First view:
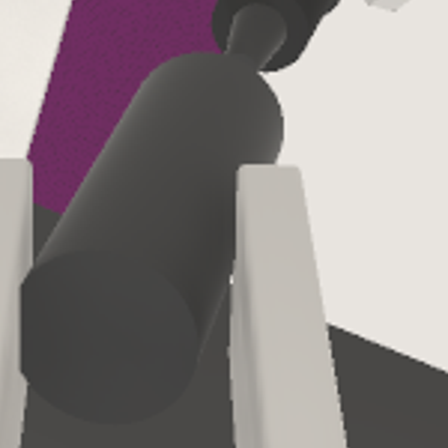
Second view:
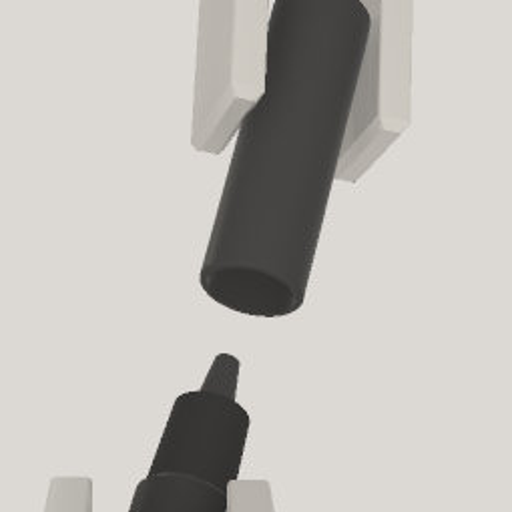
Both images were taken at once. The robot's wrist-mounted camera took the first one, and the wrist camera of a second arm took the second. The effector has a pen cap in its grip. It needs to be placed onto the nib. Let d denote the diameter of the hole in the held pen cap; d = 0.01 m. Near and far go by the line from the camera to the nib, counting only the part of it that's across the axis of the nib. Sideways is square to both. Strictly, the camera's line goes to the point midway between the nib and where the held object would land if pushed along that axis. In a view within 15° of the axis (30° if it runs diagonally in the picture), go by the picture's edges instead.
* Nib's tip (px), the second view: (227, 361)
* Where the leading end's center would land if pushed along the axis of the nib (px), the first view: (237, 64)
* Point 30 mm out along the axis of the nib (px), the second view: (287, 158)
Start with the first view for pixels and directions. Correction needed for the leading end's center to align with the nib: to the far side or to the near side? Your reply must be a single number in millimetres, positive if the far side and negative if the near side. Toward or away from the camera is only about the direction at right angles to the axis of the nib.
0.2
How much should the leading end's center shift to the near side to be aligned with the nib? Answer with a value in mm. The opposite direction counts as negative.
-0.2
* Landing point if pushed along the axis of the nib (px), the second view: (230, 360)
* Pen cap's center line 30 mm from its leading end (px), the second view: (308, 67)
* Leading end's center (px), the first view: (207, 124)
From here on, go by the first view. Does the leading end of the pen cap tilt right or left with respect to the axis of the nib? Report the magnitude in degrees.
0°
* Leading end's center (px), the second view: (250, 291)
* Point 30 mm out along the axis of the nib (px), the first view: (138, 274)
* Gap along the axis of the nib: 9.6 mm
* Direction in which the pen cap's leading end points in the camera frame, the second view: [-0.25, 0.93, -0.28]
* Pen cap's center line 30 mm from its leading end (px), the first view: (126, 290)
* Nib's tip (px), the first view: (239, 68)
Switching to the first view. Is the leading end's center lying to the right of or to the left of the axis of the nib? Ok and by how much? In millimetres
Left, 0.3 mm
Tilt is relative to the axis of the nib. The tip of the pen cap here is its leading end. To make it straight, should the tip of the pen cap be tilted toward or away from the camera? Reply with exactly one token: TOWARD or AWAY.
TOWARD
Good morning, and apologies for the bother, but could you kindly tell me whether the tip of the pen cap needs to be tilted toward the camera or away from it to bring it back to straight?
Toward
